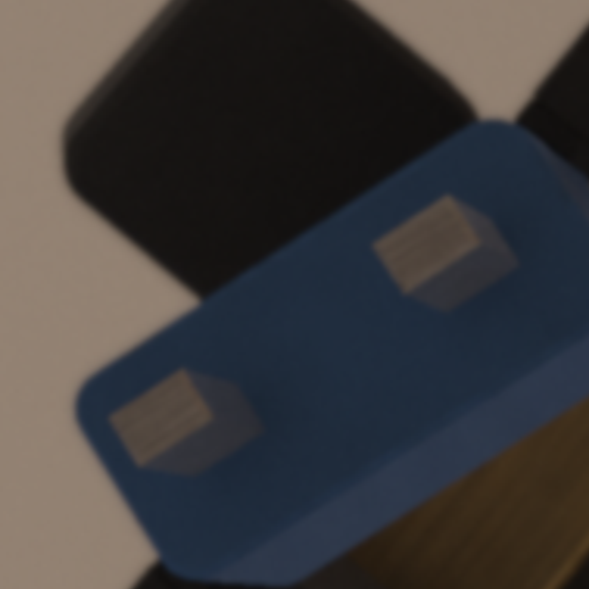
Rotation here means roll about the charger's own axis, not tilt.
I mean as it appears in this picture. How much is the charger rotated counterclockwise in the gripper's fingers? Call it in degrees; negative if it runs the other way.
-18
